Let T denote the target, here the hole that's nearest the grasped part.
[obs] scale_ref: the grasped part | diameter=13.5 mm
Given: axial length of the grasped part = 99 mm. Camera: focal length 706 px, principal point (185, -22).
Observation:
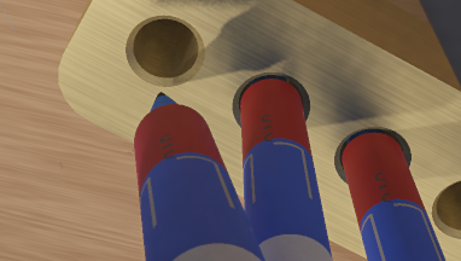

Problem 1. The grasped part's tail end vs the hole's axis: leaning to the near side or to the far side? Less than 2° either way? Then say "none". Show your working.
If it were straight, the grasped part would be seen about 31° from end-on
It's seen about 17° from end-on
Its tail end leans 31 - 17 = 14° to the near side, so its leading end points to the far side
=> Near side

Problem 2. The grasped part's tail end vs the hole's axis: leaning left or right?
Right

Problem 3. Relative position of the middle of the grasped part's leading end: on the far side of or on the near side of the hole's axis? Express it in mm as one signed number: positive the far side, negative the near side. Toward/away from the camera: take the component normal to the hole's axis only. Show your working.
Leading end at (160, 95), hole at (165, 51)
Gap along the axis ≈ 4.8 mm
Pushed straight in, it lands at (162, 83)
Its miss has a component of 32.0 px to the far side
Scale that way ≈ 4.1 px/mm
Offset = 32.0 / 4.1 = 7.8 mm
=> +7.8

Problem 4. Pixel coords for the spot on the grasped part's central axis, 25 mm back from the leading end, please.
(171, 135)

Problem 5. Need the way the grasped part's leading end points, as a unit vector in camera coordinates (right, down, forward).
[-0.11, -0.12, 0.99]
